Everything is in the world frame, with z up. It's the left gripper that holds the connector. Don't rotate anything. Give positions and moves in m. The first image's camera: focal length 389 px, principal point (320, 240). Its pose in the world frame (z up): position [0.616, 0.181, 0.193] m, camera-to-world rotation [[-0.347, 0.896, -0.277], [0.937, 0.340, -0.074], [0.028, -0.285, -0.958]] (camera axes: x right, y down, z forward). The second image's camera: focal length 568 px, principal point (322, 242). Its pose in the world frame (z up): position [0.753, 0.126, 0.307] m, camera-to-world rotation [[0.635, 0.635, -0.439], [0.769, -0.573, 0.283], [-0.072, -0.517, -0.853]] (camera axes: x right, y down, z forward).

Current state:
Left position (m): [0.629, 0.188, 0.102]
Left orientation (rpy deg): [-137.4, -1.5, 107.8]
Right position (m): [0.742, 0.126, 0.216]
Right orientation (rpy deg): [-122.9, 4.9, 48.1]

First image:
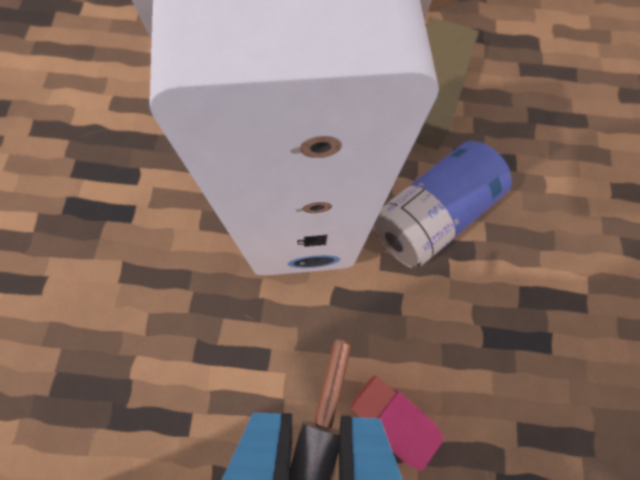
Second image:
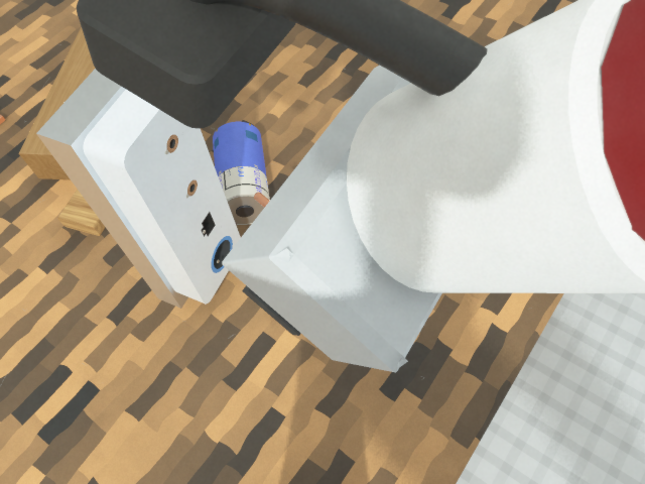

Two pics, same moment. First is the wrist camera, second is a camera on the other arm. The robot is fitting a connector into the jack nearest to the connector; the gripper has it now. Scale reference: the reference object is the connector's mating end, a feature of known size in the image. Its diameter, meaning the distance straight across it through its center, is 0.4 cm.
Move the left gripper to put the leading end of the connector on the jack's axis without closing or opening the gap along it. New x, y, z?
[0.630, 0.186, 0.092]
